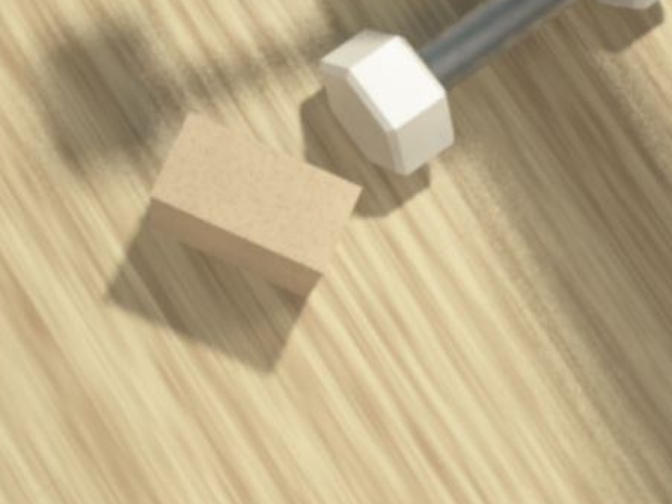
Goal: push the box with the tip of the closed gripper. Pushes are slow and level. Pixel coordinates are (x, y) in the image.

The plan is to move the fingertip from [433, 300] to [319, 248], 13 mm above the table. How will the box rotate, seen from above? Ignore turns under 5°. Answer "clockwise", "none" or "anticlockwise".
none

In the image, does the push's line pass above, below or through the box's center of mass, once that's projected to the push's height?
Through it

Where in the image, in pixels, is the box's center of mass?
[251, 208]

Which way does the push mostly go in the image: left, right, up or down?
left
